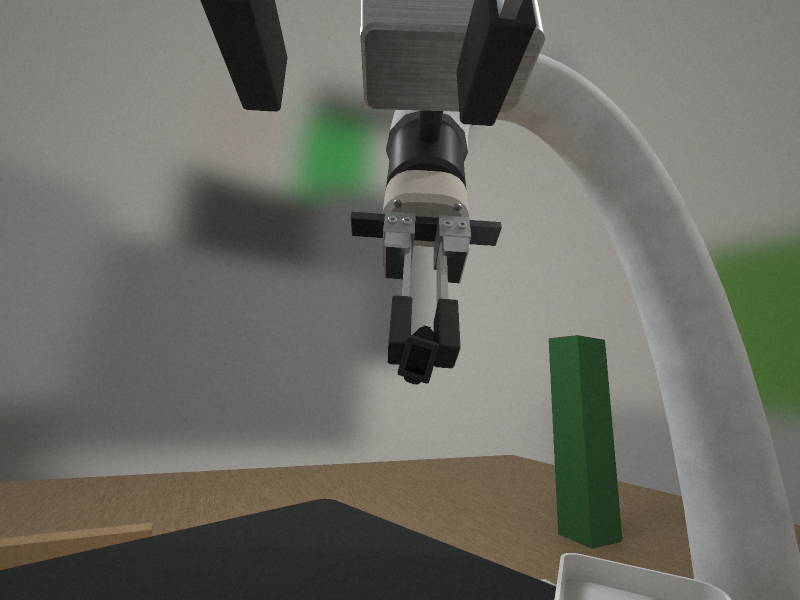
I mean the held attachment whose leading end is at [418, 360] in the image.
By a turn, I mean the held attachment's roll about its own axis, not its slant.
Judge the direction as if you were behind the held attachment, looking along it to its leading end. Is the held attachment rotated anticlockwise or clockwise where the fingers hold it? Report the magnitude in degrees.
anticlockwise, 12.3°
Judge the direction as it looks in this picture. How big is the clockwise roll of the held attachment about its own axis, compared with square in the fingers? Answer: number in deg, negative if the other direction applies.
12.3
